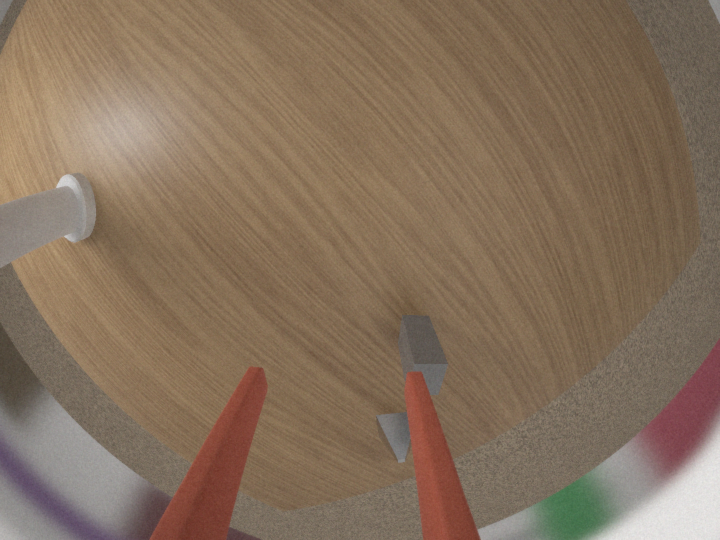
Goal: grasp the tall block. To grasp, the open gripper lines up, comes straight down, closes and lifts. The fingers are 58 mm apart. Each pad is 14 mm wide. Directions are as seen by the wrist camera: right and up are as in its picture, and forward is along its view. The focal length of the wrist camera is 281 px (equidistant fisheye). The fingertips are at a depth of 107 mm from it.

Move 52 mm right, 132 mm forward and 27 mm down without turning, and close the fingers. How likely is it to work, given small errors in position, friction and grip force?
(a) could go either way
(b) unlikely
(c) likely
a

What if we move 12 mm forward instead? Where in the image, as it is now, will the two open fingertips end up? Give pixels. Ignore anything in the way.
(272, 368) and (400, 372)

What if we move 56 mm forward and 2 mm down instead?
(295, 347) and (391, 349)

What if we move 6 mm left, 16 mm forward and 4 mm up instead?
(264, 356) and (387, 360)

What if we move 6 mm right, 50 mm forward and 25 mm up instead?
(302, 304) and (403, 306)
